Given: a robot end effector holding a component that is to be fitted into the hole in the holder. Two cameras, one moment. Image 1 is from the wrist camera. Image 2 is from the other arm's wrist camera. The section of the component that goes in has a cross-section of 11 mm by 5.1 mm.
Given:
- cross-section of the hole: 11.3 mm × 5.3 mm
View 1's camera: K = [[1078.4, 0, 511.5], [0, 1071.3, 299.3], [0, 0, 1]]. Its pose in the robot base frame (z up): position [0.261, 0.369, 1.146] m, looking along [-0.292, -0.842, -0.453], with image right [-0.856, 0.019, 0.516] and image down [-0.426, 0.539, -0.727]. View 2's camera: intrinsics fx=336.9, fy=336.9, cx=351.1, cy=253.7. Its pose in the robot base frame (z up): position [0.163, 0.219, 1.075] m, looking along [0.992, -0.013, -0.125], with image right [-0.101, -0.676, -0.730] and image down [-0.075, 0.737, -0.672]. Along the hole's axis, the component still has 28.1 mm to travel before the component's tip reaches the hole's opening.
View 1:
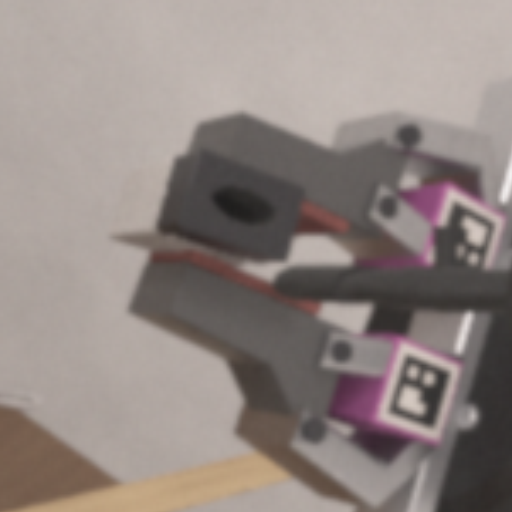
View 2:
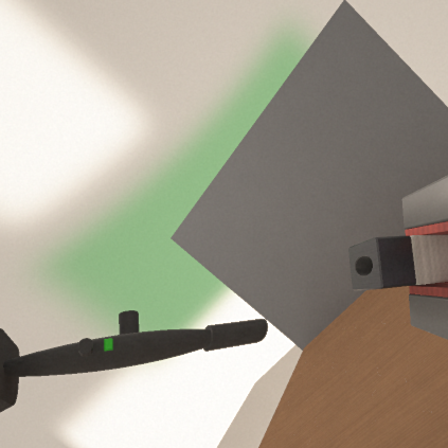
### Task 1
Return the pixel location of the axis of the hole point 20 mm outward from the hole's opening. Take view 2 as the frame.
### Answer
(290, 271)
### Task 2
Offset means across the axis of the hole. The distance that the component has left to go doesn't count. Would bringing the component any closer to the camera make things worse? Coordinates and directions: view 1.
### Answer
Yes
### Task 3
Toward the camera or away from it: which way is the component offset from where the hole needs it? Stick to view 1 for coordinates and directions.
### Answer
Toward
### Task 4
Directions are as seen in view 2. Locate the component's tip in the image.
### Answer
(260, 330)
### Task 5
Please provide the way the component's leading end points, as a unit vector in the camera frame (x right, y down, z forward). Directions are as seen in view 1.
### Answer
[-0.78, -0.04, 0.63]
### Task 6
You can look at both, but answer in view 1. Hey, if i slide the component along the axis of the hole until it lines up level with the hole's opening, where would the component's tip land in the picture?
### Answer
(217, 285)
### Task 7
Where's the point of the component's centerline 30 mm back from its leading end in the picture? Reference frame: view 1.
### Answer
(471, 290)
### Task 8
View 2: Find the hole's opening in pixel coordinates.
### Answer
(363, 266)
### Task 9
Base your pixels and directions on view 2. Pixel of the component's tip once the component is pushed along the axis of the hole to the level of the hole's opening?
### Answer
(366, 315)
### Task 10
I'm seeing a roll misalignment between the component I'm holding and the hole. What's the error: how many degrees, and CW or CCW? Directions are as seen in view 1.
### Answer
19° CCW
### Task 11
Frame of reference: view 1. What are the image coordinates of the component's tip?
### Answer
(303, 282)
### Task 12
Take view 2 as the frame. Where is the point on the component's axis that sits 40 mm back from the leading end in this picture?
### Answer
(31, 365)
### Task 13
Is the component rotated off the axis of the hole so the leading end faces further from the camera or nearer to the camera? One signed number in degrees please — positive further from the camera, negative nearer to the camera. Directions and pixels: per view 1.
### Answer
-12
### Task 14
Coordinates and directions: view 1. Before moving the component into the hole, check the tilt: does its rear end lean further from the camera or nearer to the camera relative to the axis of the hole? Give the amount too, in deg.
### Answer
further, 12°
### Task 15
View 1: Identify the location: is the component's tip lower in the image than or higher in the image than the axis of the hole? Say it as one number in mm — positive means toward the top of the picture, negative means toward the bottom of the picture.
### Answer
-12
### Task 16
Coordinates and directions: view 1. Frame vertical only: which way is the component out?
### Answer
Toward the bottom
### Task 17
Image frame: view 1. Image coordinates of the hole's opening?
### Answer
(245, 206)
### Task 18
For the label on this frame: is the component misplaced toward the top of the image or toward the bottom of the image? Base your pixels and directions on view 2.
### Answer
Bottom
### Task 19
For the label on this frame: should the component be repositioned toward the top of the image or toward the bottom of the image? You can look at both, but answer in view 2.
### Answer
Top
